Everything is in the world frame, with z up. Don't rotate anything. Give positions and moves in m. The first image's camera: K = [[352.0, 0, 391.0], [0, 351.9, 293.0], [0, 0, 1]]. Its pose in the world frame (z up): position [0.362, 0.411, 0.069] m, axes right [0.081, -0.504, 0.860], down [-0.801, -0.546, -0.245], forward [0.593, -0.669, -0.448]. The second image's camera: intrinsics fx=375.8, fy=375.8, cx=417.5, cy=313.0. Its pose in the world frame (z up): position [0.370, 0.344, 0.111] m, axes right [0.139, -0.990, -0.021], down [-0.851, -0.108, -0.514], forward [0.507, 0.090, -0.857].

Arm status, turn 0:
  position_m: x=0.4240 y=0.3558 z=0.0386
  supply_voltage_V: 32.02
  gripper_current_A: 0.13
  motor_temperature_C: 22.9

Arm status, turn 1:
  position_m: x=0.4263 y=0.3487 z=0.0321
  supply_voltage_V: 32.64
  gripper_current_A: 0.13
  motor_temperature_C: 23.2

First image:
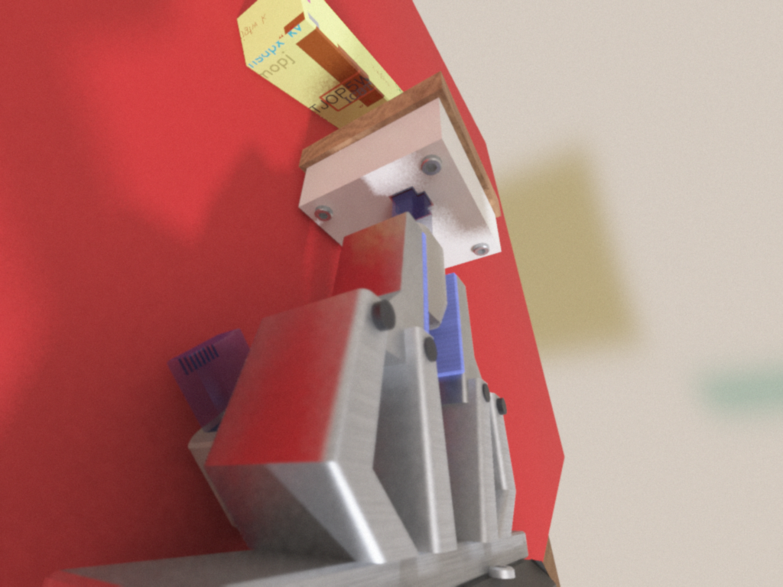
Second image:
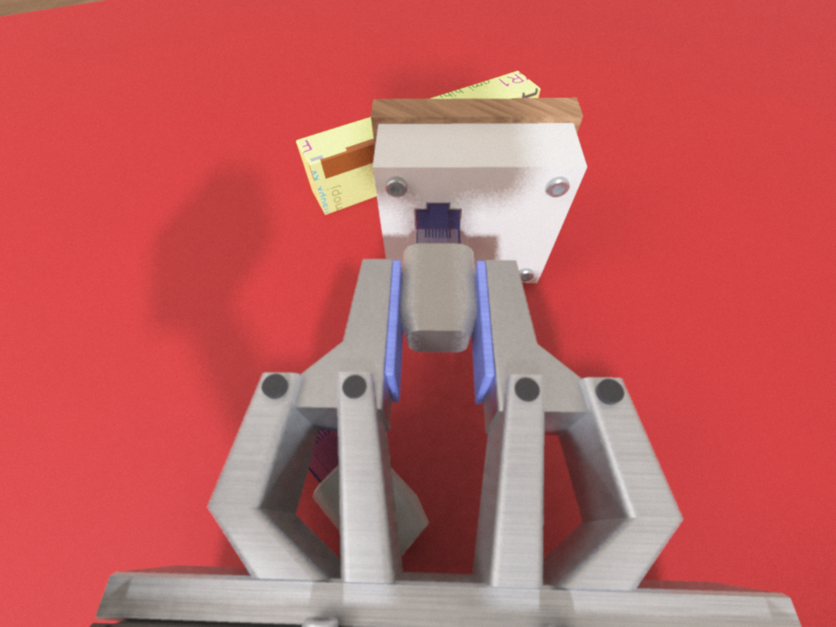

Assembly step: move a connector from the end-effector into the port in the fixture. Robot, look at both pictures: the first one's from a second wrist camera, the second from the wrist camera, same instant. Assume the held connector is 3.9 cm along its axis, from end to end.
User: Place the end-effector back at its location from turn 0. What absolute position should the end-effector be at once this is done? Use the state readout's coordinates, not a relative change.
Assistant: x=0.4240 y=0.3558 z=0.0386
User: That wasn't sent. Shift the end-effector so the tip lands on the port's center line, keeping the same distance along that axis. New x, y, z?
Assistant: x=0.4263 y=0.3488 z=0.0319
